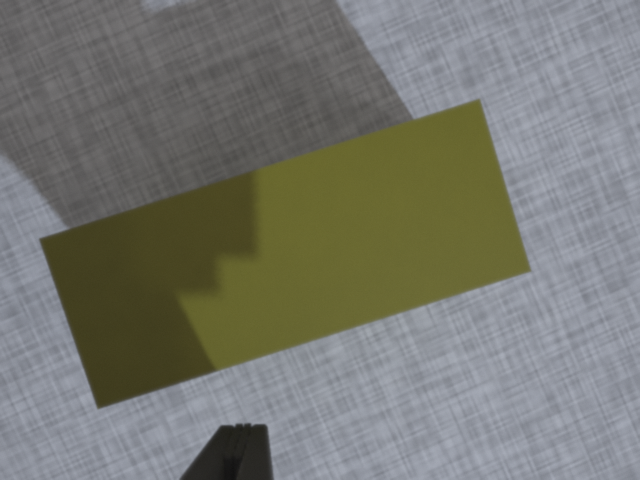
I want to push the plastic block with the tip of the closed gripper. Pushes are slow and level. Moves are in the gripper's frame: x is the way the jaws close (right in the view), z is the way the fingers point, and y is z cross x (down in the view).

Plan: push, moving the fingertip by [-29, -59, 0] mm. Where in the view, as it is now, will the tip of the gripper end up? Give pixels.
[107, 199]

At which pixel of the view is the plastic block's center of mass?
[292, 248]

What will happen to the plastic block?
It slides, and turns clockwise by about 45° (seen from above).
